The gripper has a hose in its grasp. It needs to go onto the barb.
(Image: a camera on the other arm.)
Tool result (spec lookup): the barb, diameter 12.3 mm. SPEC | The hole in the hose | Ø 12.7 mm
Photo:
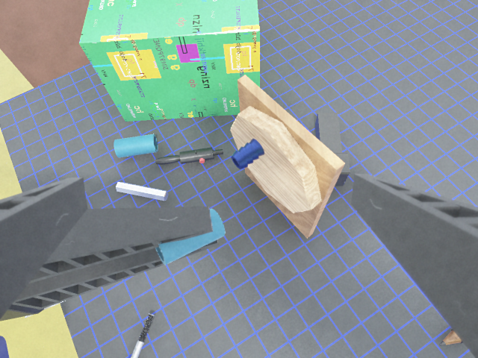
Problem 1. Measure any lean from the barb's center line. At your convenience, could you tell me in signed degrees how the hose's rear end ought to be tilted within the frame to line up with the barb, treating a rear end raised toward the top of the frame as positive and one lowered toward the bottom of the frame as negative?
-12°
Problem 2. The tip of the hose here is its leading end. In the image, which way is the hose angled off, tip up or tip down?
Tip down
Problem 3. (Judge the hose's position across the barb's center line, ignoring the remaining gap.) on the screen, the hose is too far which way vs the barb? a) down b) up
a
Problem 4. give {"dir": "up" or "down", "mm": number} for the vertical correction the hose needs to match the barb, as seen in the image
{"dir": "up", "mm": 21}
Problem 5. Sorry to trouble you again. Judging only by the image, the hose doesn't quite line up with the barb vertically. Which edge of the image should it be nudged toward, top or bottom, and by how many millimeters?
Top, 21 mm
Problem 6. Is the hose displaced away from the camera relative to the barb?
No
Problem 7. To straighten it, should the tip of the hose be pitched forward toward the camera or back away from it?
The tip should be pitched forward toward the camera.
